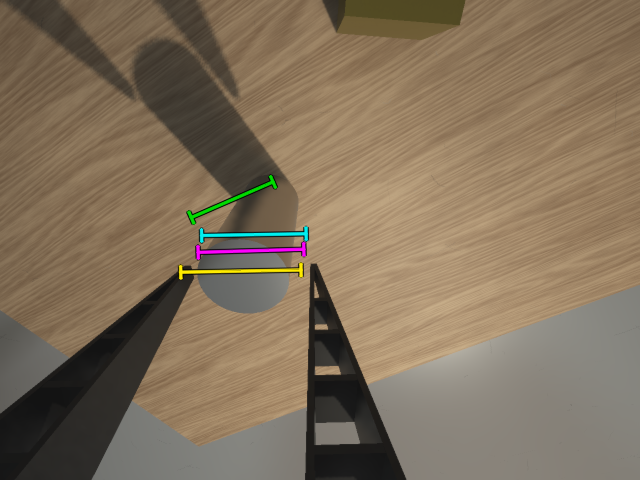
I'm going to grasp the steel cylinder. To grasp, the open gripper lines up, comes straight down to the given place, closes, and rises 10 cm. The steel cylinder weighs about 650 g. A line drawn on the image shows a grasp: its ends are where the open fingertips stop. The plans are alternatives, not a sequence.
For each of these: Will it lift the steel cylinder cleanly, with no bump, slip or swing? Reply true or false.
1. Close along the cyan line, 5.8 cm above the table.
true
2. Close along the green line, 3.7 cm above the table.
false
